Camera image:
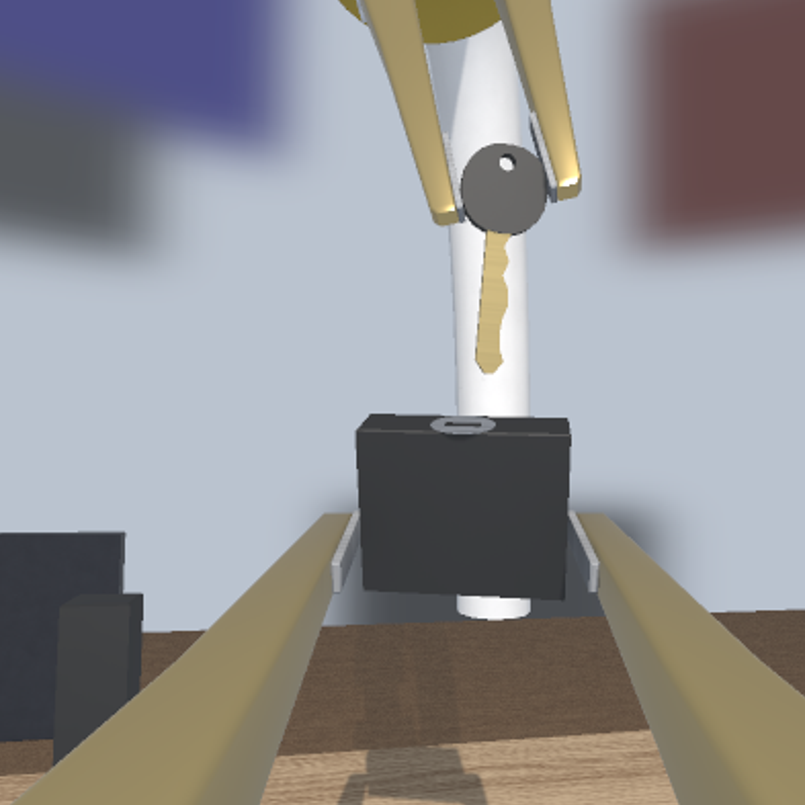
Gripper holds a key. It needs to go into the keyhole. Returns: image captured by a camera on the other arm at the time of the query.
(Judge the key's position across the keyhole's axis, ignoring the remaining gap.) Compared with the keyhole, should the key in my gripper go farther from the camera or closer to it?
It should go closer to the camera.

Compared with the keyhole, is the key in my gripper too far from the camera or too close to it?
It's too far from the camera.

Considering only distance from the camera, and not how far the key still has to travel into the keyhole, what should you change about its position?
Move it closer to the camera

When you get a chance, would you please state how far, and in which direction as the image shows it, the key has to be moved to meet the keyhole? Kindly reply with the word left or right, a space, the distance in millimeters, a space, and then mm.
left 5.4 mm

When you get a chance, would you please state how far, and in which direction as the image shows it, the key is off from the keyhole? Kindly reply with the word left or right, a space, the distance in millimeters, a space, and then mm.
right 5.4 mm

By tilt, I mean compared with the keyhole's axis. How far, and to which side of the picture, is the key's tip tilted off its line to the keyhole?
5° to the left

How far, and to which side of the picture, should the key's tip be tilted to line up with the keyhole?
5° to the right

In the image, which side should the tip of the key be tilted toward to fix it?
Right

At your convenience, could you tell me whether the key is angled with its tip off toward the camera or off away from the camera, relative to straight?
Toward
